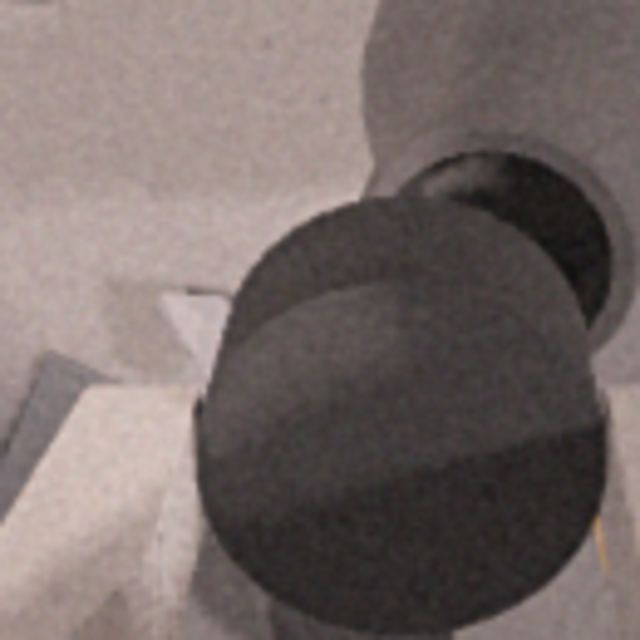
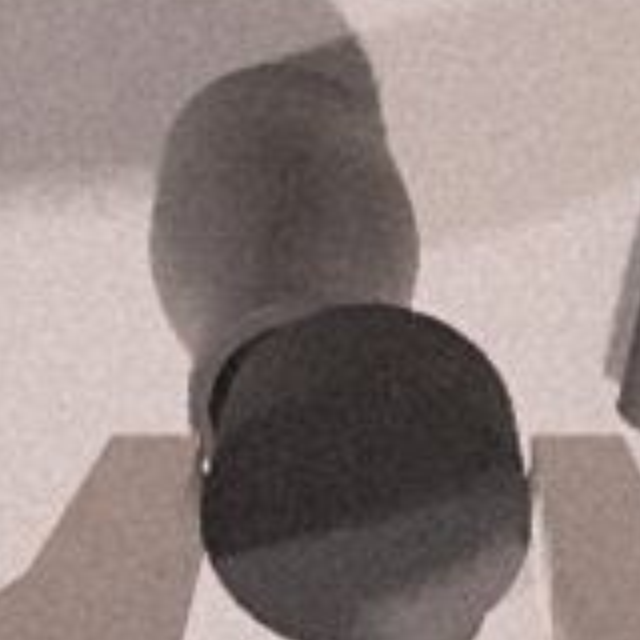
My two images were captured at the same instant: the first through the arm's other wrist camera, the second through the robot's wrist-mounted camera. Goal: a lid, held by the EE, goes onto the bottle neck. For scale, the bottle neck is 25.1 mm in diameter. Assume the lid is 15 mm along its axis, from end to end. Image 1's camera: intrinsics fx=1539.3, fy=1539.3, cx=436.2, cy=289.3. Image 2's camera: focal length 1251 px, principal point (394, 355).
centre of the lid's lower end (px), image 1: (405, 364)
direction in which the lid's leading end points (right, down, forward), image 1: [0.00, -0.43, 0.90]
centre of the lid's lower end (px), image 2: (369, 437)
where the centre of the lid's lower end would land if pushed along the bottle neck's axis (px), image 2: (357, 379)
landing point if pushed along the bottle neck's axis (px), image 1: (425, 293)
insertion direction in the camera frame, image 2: [-0.12, -0.42, 0.90]
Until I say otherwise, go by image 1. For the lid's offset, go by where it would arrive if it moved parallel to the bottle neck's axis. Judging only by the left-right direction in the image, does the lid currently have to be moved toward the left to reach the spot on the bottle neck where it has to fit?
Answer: No
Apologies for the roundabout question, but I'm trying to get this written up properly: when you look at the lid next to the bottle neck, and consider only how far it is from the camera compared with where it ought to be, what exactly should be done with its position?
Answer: Move it closer to the camera
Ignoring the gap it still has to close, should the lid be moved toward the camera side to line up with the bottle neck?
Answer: Yes
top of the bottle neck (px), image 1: (492, 264)
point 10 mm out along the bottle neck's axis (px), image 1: (480, 317)
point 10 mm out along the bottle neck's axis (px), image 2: (310, 454)
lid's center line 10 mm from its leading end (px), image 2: (367, 491)
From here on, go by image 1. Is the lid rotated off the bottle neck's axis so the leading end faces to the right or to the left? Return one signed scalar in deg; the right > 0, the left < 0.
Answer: -7
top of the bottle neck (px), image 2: (304, 408)
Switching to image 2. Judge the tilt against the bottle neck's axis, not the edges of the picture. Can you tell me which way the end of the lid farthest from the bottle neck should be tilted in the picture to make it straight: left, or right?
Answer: Right
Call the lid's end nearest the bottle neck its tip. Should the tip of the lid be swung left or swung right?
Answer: It should be swung left.
